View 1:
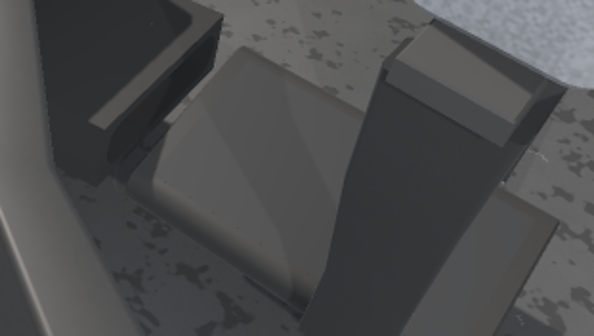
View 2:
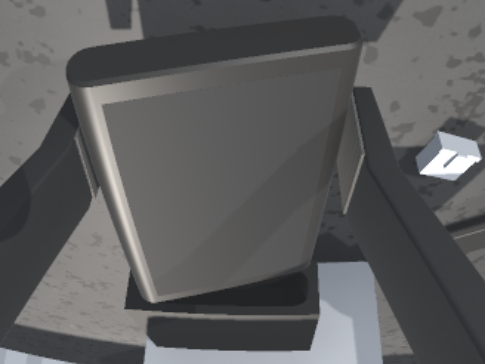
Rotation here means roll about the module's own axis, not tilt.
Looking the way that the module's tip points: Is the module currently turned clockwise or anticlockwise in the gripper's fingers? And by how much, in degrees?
17 degrees anticlockwise
